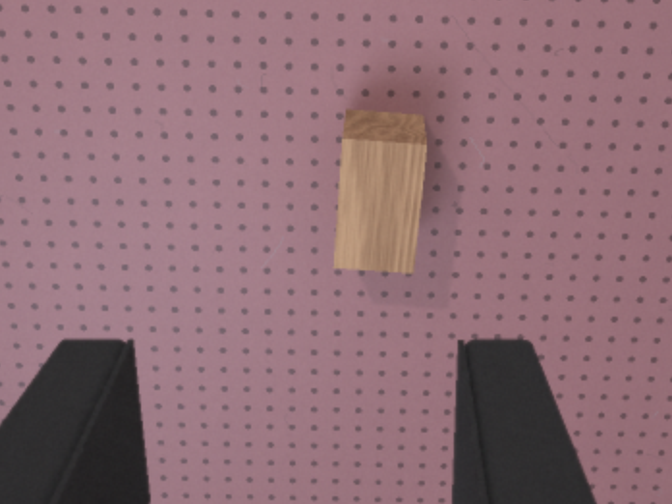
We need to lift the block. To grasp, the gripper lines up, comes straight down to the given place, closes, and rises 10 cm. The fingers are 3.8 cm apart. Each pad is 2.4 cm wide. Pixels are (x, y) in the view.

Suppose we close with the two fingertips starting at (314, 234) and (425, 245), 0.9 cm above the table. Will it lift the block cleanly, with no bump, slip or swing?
Yes
